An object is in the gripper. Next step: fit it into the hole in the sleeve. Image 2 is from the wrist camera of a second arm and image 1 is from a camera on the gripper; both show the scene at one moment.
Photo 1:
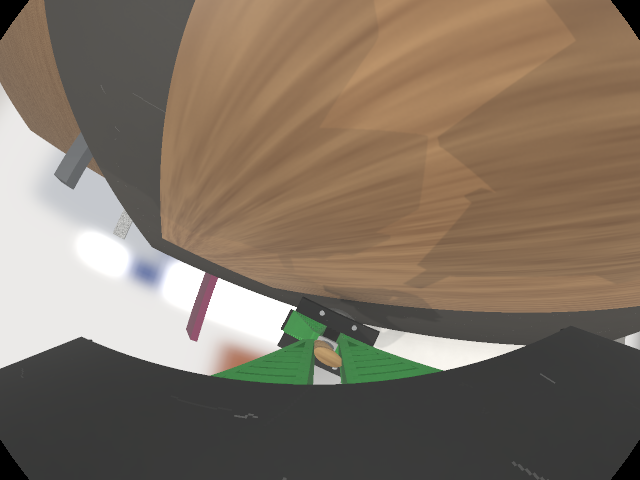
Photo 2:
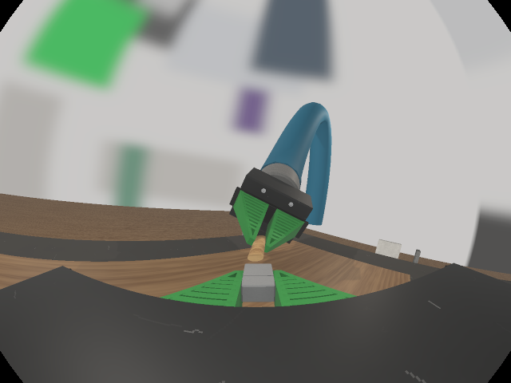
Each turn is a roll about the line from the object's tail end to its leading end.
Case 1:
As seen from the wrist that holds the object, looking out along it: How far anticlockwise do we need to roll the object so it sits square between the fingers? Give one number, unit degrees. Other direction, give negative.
32
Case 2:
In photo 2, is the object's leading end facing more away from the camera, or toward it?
toward
